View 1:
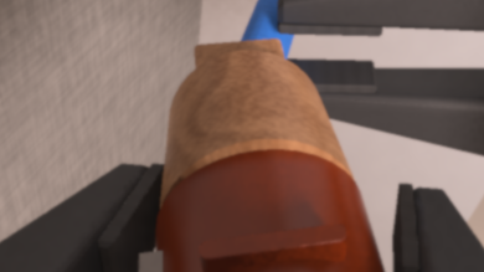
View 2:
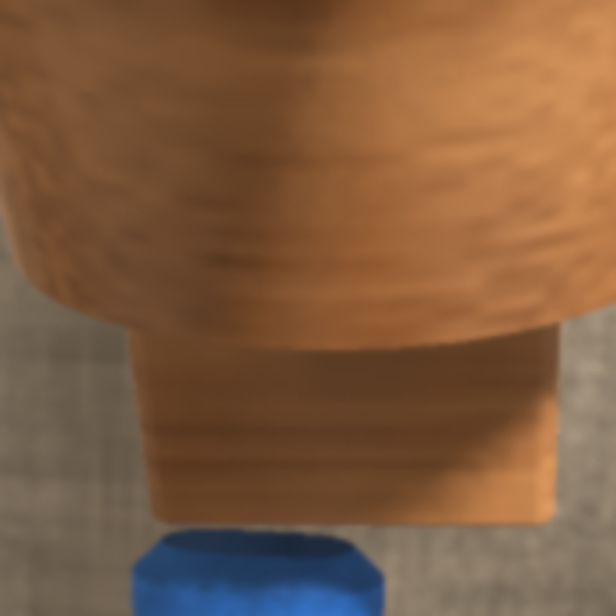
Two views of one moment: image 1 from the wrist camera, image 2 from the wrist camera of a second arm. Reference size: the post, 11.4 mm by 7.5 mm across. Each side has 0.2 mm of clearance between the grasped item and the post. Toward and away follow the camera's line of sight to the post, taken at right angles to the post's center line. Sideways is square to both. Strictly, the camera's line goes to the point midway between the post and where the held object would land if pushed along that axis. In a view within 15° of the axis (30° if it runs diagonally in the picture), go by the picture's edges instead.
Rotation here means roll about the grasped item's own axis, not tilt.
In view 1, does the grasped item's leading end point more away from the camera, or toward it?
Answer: Away

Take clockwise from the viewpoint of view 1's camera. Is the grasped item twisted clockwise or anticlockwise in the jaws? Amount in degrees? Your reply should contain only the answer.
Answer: Clockwise, 1°

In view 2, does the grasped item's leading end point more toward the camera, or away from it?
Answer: Away
